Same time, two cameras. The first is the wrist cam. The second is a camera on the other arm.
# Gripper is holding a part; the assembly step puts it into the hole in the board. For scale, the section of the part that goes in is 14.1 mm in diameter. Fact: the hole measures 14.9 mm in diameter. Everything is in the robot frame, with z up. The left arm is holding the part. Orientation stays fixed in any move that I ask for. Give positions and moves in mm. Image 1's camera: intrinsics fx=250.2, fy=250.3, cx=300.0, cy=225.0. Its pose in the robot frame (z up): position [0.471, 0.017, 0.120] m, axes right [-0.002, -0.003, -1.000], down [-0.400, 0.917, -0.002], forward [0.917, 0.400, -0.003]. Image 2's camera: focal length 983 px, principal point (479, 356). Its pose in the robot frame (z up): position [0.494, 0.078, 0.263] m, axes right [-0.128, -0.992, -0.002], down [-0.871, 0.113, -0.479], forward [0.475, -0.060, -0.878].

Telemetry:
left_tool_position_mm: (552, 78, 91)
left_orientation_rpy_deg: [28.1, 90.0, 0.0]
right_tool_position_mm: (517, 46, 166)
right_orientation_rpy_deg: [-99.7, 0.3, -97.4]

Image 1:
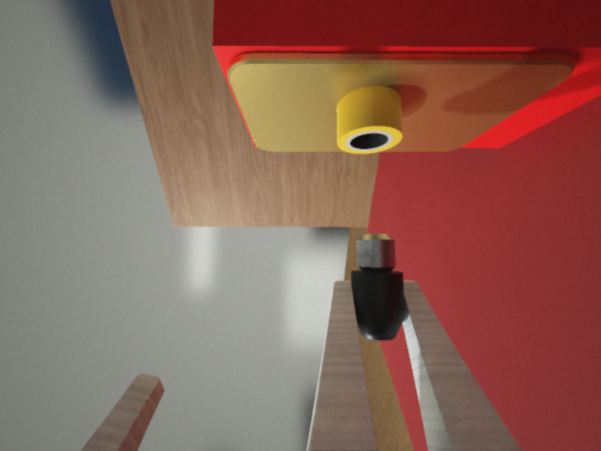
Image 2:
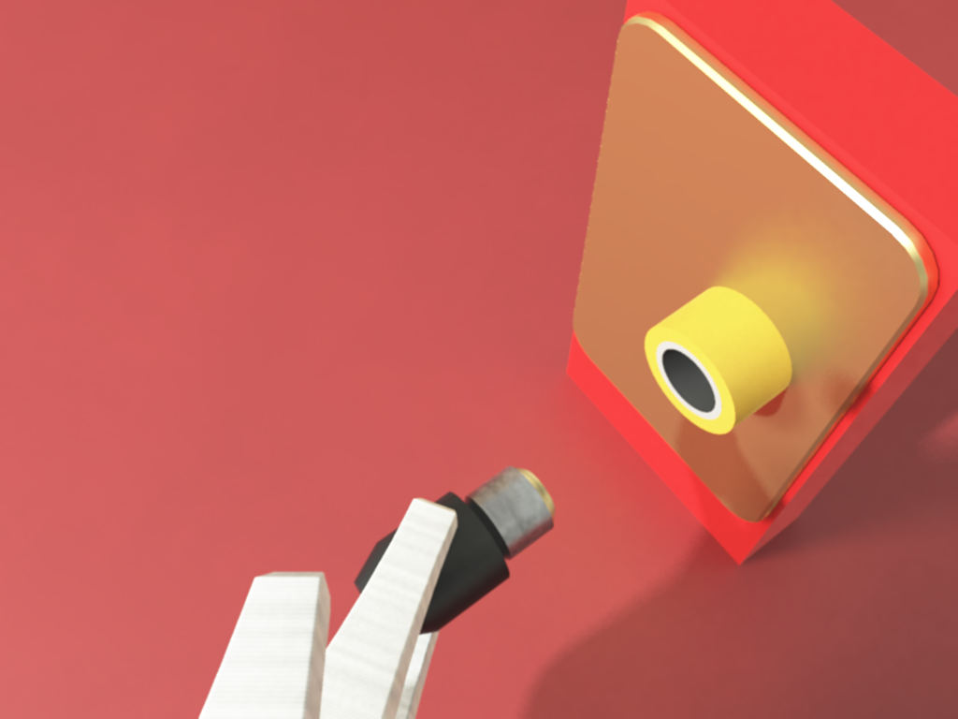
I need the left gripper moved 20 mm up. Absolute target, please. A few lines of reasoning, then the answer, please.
Now at (552, 78, 91)
Move by (0, 0, 20)
x: 552 + 0 = 552
y: 78 + 0 = 78
z: 91 + 20 = 111
Final answer: (552, 78, 111)

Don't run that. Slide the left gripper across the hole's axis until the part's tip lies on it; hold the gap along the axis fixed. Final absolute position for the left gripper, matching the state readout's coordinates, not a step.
(552, 78, 92)
